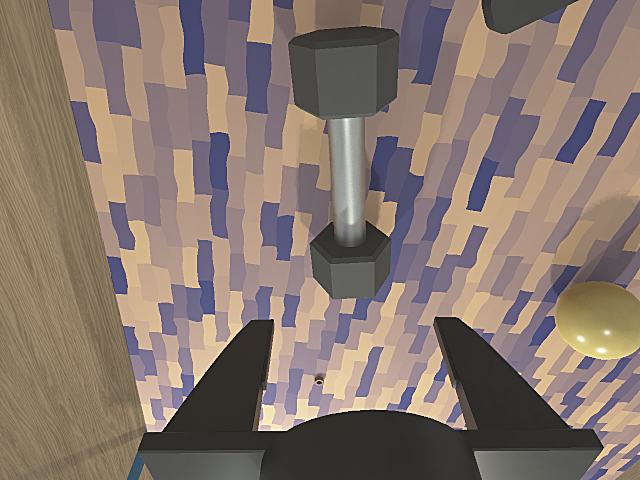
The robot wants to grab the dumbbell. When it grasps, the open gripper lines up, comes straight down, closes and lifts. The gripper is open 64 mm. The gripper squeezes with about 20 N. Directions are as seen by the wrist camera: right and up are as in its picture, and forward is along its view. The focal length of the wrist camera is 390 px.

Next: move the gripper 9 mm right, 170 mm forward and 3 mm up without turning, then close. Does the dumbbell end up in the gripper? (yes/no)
no

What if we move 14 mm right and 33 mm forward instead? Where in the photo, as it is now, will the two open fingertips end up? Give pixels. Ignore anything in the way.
(311, 308) and (443, 306)

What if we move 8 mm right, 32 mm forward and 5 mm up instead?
(298, 298) and (430, 296)
